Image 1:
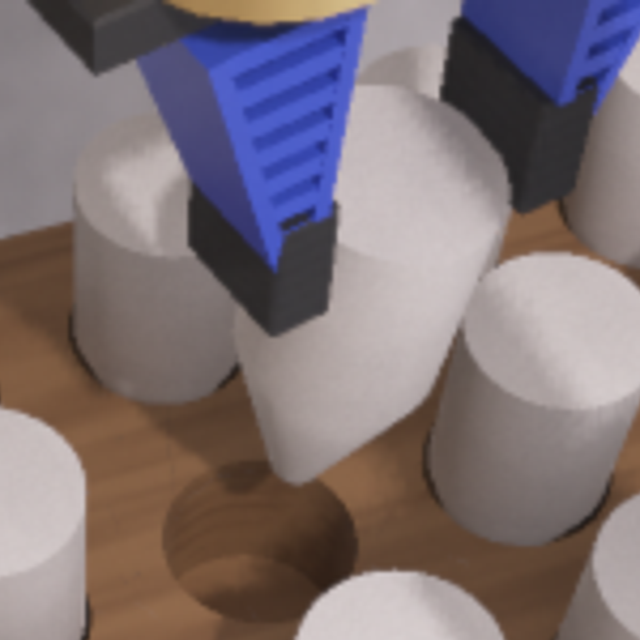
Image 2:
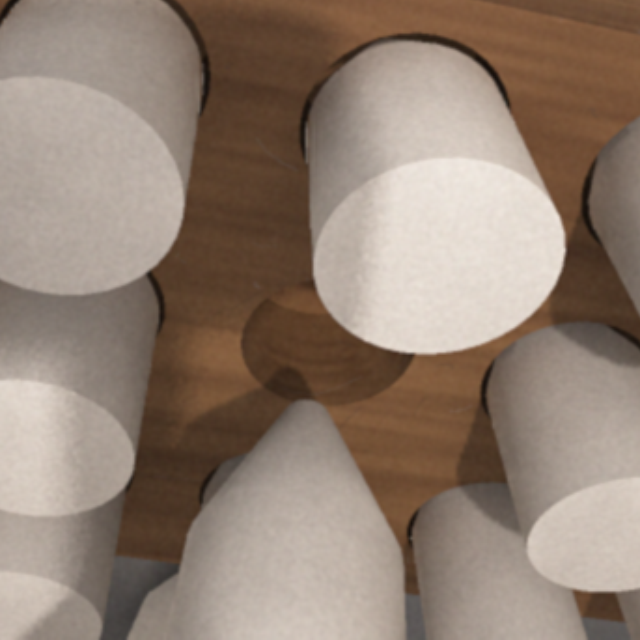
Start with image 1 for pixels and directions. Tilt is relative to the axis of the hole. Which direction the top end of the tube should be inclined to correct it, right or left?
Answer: It should be inclined to the left.
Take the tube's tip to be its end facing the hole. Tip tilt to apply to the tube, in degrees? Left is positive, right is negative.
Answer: -7°
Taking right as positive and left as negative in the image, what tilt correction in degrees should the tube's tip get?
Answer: 7°
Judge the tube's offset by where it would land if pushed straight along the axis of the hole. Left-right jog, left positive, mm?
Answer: 3 mm
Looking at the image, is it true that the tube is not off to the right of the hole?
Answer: No
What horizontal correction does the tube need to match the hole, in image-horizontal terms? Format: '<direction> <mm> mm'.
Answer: left 3 mm
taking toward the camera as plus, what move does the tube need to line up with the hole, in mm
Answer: +2 mm
